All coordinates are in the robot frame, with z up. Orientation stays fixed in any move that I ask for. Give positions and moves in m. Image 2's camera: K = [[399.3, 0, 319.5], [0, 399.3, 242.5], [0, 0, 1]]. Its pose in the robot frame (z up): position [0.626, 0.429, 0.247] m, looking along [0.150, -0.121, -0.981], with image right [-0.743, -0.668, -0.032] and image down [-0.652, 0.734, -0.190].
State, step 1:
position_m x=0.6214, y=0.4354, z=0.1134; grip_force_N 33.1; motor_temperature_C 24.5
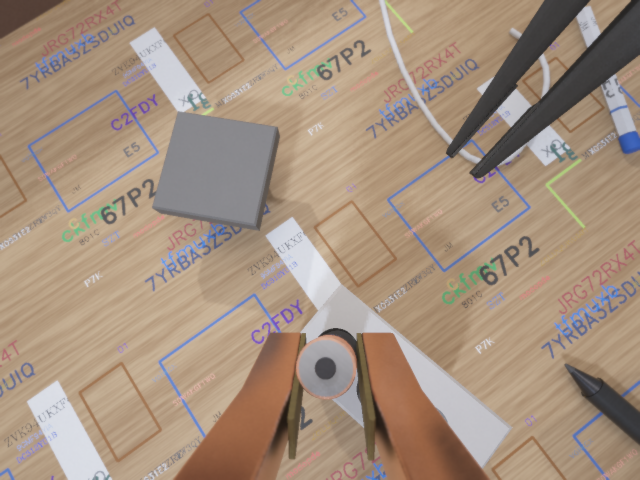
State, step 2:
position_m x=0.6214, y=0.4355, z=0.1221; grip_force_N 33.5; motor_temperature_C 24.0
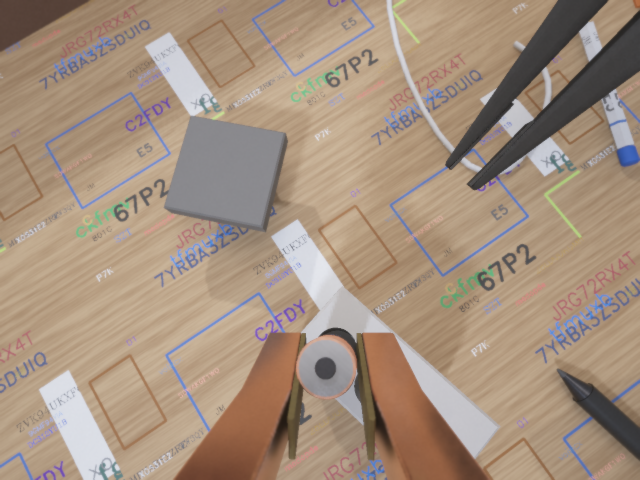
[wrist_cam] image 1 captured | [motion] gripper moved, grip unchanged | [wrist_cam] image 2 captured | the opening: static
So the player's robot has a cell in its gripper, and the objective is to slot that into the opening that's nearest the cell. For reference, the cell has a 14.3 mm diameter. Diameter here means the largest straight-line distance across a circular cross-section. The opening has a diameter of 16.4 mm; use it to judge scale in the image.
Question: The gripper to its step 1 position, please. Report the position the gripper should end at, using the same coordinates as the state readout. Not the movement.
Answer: x=0.6214, y=0.4354, z=0.1134

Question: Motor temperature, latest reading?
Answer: 24.0 C
